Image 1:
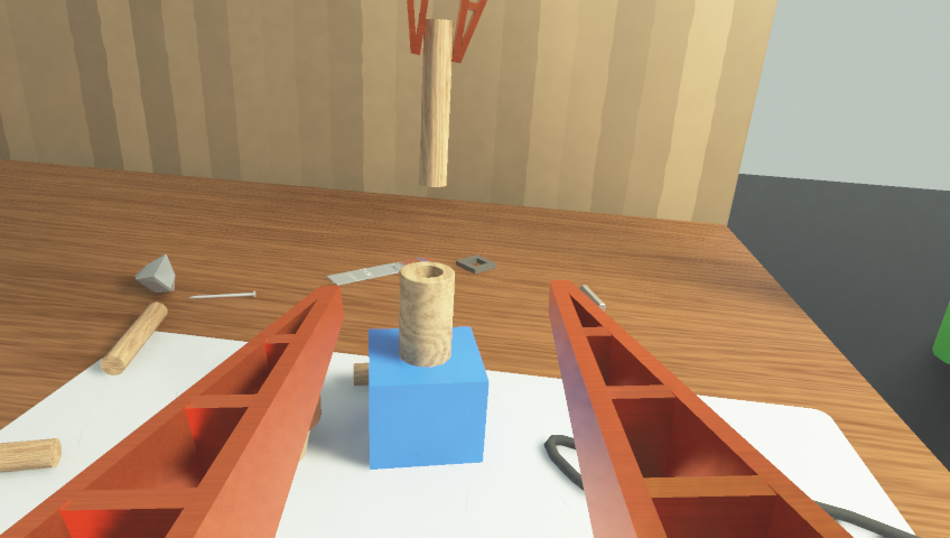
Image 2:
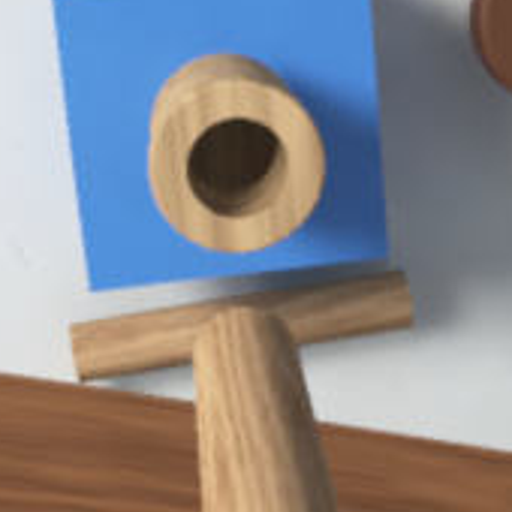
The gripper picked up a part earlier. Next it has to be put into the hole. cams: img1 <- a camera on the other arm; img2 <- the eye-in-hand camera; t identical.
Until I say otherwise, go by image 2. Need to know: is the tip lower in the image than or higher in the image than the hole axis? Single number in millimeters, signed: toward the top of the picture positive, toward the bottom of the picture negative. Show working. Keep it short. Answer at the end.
Tip at (245,356), hole at (237,168)
Gap along the axis ≈ 39.4 mm
Pushed straight in, it lands at (229,280)
Its miss has a component of 111.6 px toward the bottom of the picture
Scale that way ≈ 6.29 px/mm
Offset = 111.6 / 6.29 = 17.7 mm
Answer: -17.7

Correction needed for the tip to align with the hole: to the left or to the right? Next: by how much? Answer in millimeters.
1.7 mm right

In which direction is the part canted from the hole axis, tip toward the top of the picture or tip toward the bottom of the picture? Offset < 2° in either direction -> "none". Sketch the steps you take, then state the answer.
Tip at (245,356)
30 mm back along its center line: (260,451)
If it were straight, that would be at (262,438)
The difference has a component of 13.1 px toward the bottom of the picture
At about 8.48 px/mm, that's 13.1 / 8.48 = 1.5 mm
Its back end leans asin(1.5 / 30) = 3° that way, so its tip points toward the top of the picture
Answer: up
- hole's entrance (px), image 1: (427,271)
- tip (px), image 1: (432,184)
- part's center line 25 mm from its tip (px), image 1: (434,132)
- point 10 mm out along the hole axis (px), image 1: (428,252)
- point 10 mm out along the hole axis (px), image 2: (241,179)
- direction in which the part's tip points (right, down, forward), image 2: [-0.13, -0.45, 0.88]
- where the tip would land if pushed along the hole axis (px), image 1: (430,258)

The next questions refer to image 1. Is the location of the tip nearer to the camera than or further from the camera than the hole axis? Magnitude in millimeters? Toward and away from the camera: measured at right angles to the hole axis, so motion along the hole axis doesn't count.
17.8 mm further

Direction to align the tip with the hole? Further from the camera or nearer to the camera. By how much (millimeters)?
17.8 mm nearer
